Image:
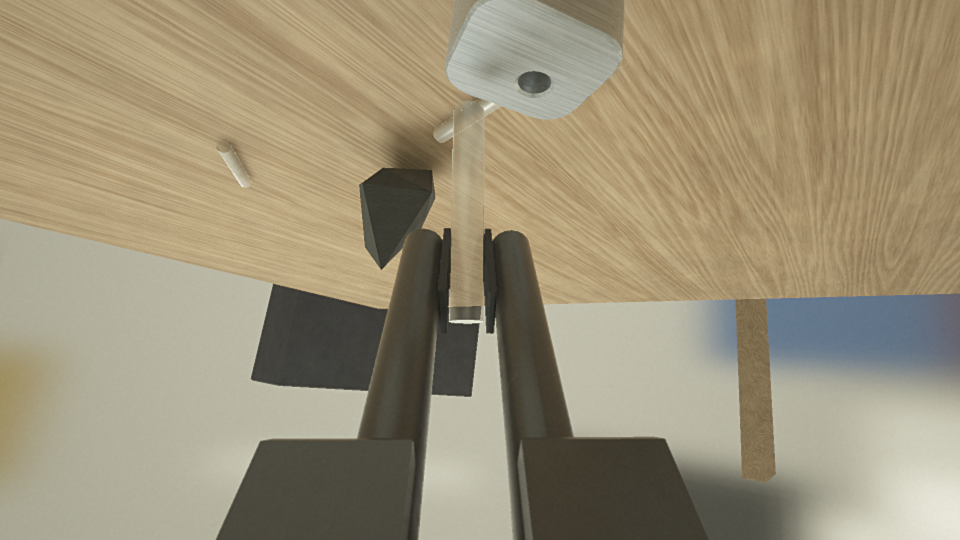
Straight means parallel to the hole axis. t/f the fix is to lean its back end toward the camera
true

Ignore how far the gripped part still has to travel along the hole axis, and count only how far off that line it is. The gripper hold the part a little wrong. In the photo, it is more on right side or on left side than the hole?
Left side

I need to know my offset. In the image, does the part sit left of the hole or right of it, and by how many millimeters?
Left of it, 19.3 mm

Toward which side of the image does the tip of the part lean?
Left

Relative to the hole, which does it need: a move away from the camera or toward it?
toward
